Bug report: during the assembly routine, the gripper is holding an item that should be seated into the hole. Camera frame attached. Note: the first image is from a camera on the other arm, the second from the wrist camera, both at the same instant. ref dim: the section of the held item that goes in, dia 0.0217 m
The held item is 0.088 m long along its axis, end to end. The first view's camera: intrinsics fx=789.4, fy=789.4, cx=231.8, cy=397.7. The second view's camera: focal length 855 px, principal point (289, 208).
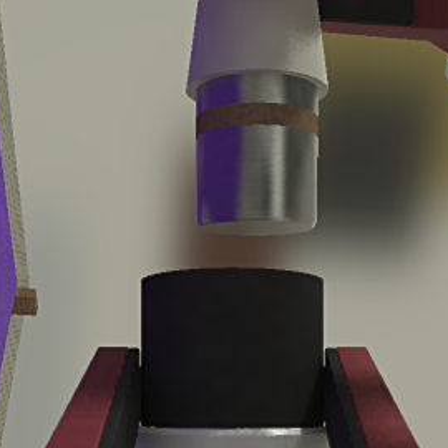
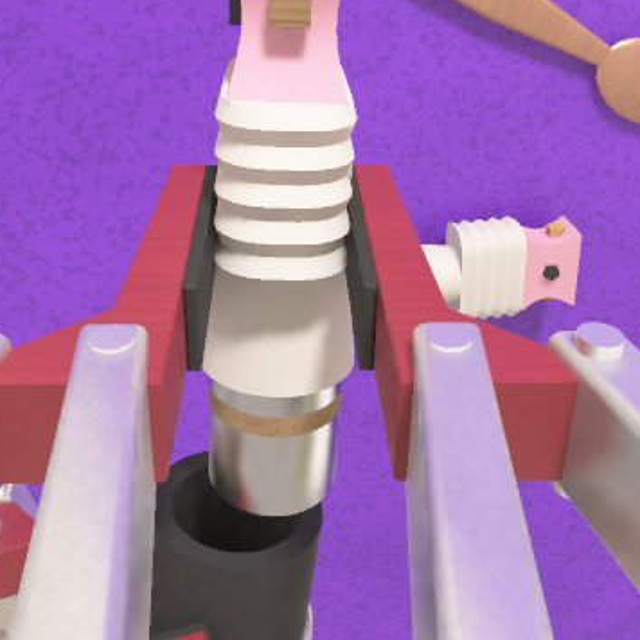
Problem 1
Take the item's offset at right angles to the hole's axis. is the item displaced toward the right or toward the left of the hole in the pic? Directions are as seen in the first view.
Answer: toward the right
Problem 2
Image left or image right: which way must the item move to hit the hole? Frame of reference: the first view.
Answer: Image left
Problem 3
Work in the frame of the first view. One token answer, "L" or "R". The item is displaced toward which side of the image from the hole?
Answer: R
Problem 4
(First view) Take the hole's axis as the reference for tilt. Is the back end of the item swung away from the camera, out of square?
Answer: No
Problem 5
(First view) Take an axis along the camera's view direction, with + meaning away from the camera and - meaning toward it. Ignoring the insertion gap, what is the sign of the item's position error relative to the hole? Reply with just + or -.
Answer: +
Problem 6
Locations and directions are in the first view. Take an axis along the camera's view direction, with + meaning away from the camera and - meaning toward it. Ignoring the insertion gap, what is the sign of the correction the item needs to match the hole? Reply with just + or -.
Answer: -
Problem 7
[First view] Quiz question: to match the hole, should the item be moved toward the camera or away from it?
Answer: Toward it
